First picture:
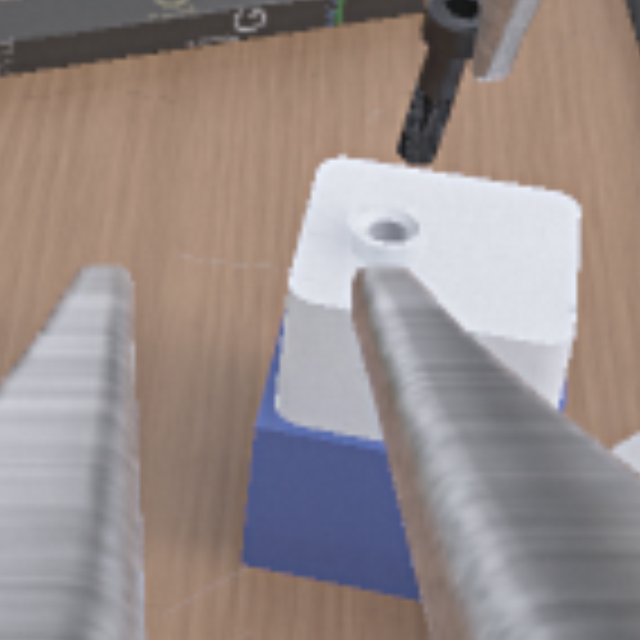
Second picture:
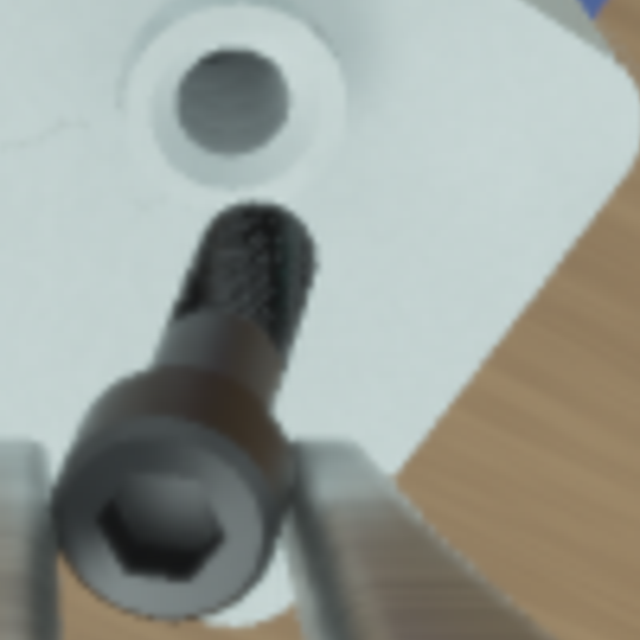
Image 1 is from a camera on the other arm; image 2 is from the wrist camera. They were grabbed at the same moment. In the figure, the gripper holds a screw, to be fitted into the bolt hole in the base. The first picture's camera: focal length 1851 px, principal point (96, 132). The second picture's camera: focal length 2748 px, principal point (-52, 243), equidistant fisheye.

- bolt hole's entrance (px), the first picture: (388, 225)
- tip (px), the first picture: (415, 152)
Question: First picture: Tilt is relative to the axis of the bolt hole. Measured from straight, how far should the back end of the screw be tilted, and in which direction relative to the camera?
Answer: 12°, away from the camera
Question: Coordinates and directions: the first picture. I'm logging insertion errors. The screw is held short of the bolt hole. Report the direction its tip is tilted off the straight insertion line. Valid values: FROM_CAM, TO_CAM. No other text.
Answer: FROM_CAM
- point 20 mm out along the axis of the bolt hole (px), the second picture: (277, 264)
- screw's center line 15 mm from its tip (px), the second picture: (212, 382)
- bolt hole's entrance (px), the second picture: (235, 111)
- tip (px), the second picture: (258, 253)
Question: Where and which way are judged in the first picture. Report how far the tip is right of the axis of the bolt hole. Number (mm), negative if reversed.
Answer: +2.3
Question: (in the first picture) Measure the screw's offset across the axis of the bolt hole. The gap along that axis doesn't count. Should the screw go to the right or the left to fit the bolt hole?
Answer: It should go to the left.
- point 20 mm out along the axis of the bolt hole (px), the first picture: (405, 111)
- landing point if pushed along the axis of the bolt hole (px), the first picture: (405, 221)
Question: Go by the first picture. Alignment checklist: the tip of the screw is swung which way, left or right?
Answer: left
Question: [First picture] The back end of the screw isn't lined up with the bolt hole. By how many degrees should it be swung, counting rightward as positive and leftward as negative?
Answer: -7°
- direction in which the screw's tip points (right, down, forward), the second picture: [0.24, -0.38, 0.90]
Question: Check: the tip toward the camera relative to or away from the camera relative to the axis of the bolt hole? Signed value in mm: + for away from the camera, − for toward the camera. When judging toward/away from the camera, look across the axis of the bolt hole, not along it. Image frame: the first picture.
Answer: +1.5
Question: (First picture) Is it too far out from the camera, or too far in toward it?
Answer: Too far out from the camera, 1.5 mm.
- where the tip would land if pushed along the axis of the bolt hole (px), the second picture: (234, 160)
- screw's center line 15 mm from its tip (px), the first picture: (439, 79)
